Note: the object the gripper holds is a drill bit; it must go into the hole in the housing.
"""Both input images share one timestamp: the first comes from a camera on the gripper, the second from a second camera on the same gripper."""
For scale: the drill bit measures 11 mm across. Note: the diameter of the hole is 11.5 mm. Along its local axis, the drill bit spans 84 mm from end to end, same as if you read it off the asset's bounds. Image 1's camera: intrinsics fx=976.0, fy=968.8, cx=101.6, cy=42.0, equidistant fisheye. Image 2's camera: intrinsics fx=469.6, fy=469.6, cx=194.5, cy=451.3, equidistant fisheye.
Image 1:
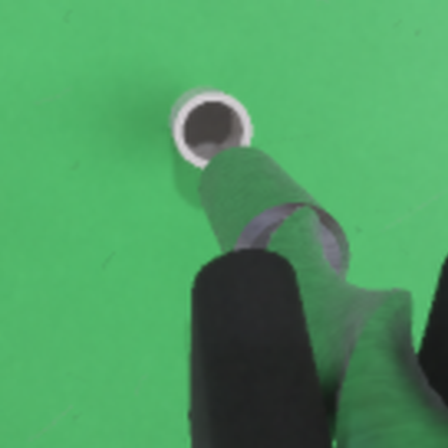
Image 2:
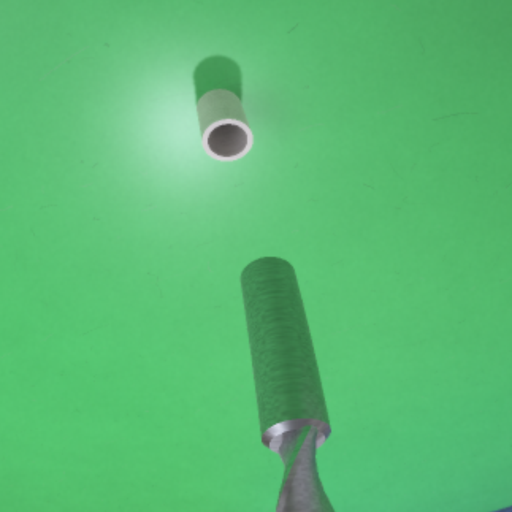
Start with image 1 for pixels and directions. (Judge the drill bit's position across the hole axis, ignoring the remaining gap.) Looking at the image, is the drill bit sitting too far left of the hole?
Yes

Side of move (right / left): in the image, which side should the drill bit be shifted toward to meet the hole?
Right

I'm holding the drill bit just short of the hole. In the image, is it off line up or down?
down

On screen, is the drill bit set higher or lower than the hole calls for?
lower

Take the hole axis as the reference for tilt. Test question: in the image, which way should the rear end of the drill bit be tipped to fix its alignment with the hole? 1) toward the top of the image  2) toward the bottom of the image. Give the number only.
1

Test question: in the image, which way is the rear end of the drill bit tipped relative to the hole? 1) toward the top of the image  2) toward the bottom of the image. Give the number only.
2

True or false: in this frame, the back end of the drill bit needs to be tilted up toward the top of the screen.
True
